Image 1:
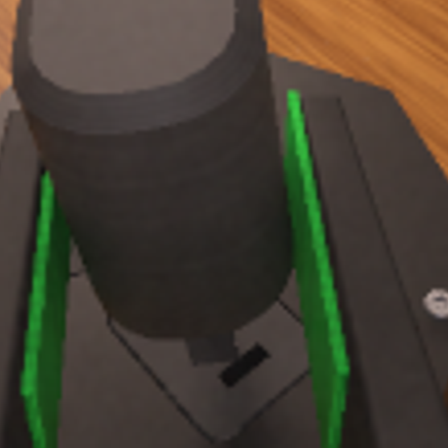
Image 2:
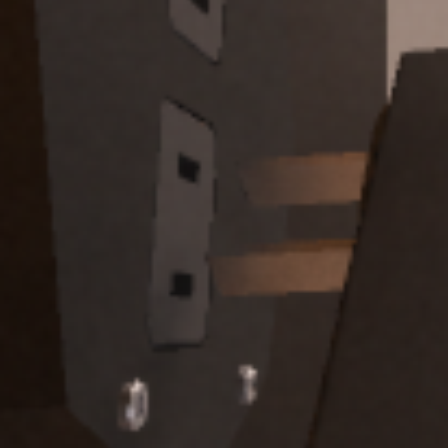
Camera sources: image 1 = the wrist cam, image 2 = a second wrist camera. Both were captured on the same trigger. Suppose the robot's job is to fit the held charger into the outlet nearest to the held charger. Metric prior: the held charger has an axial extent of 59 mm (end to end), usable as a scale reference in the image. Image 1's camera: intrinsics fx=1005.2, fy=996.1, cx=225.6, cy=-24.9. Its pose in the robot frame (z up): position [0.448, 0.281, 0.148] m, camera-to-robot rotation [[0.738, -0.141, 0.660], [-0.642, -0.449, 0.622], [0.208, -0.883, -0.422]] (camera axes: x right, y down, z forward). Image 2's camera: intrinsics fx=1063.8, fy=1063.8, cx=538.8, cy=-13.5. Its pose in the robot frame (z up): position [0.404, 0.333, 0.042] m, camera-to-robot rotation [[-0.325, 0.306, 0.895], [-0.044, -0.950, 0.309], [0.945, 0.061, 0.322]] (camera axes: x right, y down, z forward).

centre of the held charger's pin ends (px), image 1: x=213, y=315
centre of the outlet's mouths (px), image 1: x=214, y=333
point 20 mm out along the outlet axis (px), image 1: x=206, y=244
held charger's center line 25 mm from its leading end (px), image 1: x=185, y=207
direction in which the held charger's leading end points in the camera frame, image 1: [0.12, 0.74, 0.66]
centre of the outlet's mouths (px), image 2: x=185, y=226
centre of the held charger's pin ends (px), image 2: x=227, y=226
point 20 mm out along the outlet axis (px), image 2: x=364, y=218
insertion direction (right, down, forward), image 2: [-1.00, 0.04, -0.01]
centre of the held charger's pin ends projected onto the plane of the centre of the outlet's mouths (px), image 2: x=185, y=227
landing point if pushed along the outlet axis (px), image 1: x=215, y=334

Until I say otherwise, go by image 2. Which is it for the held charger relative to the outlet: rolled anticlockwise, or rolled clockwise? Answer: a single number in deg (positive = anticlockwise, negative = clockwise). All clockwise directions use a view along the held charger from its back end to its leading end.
-36

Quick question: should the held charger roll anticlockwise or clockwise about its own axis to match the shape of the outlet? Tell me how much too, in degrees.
36 degrees anticlockwise

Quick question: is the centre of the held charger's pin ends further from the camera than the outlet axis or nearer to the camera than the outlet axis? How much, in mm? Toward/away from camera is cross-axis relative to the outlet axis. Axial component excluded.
0.0 mm

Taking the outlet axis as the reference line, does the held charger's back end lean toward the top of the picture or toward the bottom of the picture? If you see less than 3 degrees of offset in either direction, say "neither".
neither

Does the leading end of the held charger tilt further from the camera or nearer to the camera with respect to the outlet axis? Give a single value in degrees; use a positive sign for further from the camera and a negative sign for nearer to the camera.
6
